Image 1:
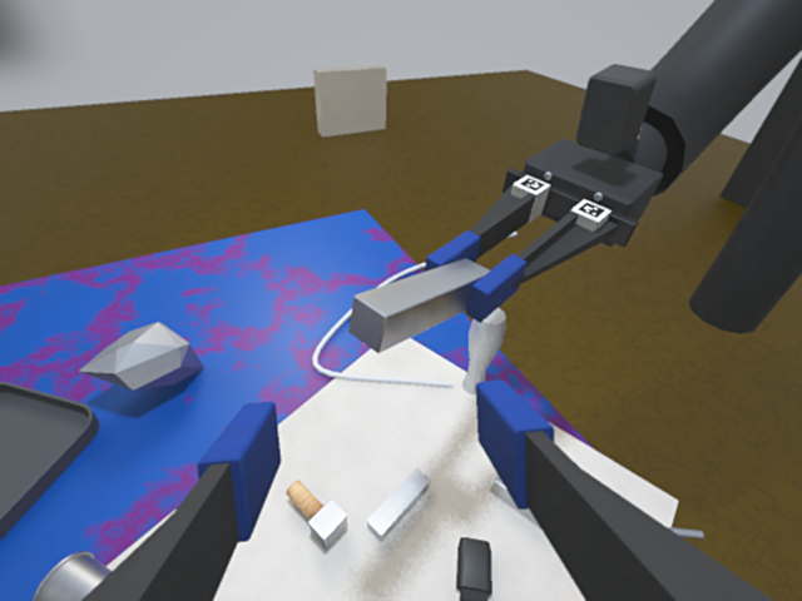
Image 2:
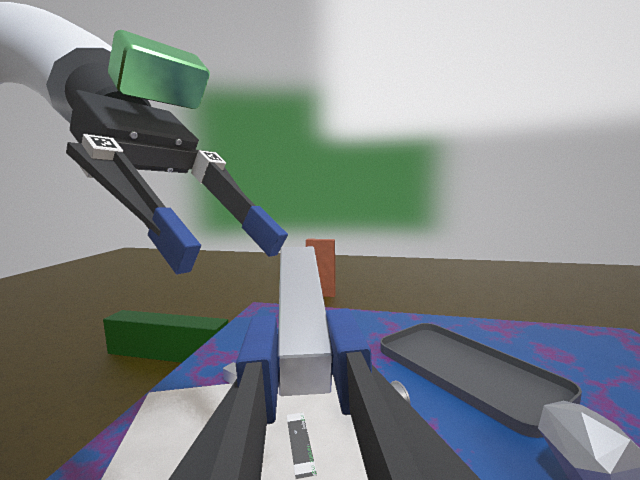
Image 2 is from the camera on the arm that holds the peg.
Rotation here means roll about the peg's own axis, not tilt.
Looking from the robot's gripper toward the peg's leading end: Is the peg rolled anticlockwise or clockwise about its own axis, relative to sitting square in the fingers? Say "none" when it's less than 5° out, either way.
none
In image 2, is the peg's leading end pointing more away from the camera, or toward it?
Away
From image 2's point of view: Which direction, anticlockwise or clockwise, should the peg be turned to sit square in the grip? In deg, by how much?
3.7° anticlockwise
